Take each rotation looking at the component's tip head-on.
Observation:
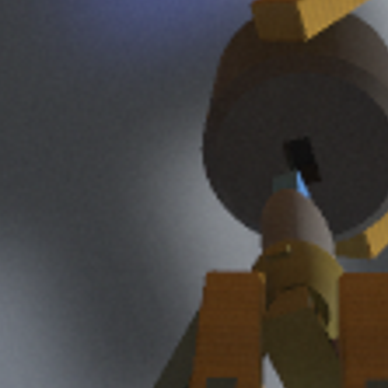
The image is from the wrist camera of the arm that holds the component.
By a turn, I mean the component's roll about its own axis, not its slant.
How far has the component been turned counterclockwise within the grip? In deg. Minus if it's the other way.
-22
